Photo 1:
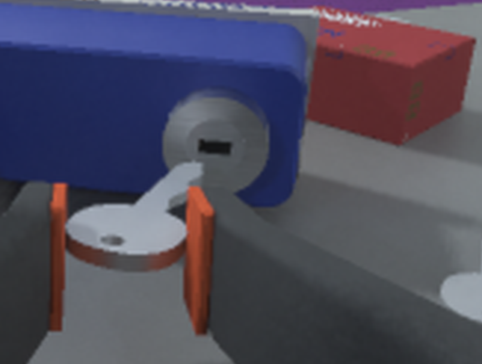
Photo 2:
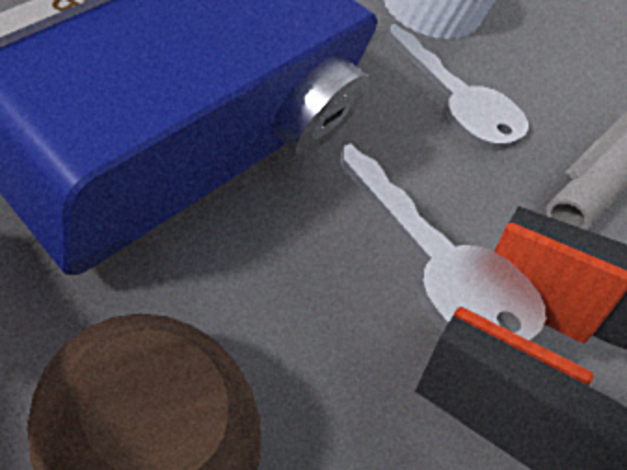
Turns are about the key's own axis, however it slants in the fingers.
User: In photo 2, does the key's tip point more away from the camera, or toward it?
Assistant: away
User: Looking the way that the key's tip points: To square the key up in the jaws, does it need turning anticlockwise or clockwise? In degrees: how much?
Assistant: 1.3 deg anticlockwise
